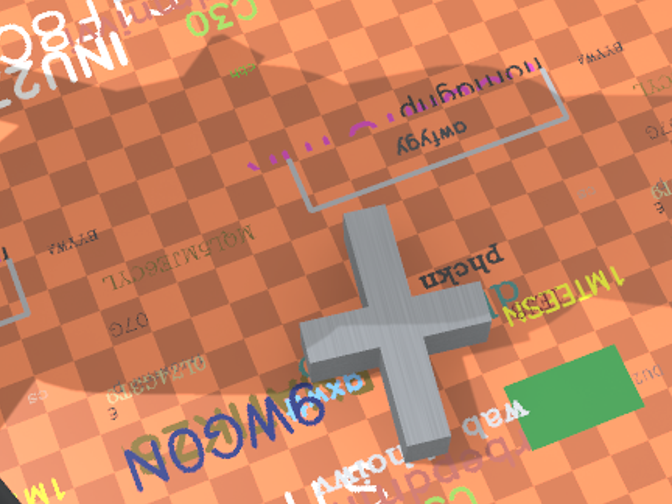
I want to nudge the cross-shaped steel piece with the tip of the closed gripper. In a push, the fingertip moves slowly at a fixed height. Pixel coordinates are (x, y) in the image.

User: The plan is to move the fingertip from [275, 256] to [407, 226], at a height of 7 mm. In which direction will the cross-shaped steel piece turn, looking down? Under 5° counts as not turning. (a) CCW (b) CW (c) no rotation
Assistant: b
